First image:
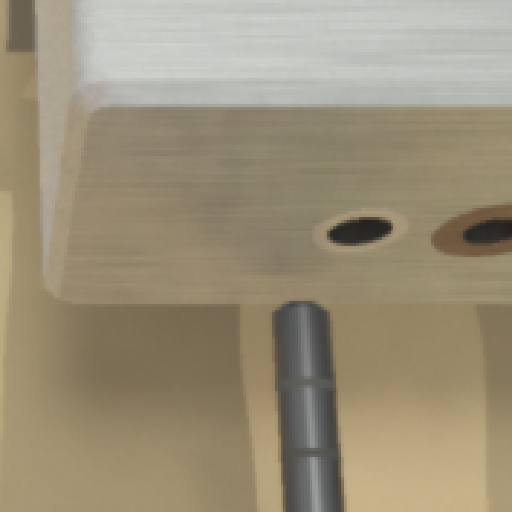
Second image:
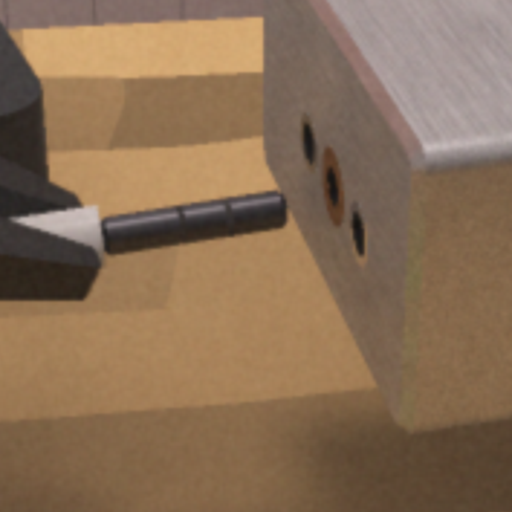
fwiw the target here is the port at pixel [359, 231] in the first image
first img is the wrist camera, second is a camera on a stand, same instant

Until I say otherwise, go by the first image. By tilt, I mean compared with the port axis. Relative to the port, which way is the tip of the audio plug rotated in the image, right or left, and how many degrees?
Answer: Right, 4 degrees

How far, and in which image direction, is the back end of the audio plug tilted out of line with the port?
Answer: 4° to the left

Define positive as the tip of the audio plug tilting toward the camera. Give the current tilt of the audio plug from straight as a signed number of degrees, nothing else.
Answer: 3

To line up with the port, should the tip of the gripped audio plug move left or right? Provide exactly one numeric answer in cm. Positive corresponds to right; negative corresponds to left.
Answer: +0.74

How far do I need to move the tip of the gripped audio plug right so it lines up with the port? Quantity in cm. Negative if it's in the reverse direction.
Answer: +0.74

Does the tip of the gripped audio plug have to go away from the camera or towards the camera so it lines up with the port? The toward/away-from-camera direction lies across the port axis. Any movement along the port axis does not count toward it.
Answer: Towards

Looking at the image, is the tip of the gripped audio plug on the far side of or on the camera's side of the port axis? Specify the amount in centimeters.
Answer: Far side, 1.14 cm

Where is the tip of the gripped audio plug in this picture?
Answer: (299, 306)

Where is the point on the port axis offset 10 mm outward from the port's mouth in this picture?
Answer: (376, 321)

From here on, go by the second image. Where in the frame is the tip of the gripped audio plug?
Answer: (285, 208)

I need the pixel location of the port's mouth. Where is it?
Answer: (309, 143)

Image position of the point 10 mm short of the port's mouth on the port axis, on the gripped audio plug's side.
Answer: (246, 150)

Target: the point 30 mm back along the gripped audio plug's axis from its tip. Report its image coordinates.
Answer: (101, 237)

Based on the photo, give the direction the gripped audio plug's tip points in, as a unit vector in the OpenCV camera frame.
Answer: [0.98, -0.16, 0.08]

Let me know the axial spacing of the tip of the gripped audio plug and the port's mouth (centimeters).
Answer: 0.29 cm

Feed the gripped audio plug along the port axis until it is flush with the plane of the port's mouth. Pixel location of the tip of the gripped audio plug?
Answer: (303, 206)

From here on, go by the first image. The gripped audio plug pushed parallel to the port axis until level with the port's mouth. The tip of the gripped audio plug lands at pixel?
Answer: (296, 283)
